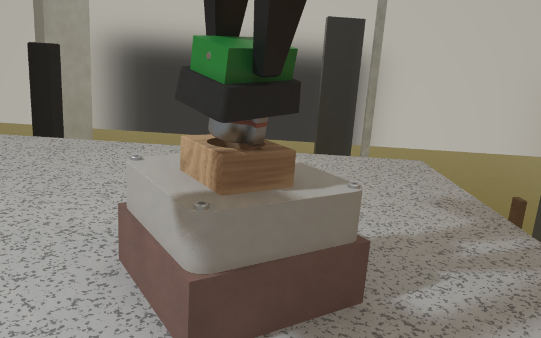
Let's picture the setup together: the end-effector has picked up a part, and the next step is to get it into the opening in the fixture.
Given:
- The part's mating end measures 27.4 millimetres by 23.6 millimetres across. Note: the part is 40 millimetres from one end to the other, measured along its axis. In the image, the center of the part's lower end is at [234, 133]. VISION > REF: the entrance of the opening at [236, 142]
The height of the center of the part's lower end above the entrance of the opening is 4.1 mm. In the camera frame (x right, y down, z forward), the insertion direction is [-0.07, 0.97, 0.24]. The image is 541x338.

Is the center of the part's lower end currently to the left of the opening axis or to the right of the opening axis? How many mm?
1.0 mm left

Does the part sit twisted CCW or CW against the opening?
It sits twisted 12.5° CCW.

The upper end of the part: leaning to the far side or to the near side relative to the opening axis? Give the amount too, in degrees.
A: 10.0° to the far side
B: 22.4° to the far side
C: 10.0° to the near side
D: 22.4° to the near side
C

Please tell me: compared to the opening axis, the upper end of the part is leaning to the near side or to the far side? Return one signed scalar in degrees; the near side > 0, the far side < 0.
10.0

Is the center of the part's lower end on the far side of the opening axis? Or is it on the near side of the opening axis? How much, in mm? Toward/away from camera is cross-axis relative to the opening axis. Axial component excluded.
Can't tell exactly from this view: somewhere between 9.0 mm to the near side and 1.0 mm to the far side. I'd look again from closer, or from another side.

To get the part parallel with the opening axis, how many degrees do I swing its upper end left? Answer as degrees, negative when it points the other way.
4.9
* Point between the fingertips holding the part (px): [242, 66]
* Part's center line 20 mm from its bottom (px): [240, 89]
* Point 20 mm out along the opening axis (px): [238, 97]
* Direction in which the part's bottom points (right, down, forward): [-0.16, 0.90, 0.40]
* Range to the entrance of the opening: 20.5 cm
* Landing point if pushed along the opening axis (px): [234, 142]
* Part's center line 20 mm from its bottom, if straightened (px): [236, 88]
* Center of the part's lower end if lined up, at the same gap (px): [236, 133]
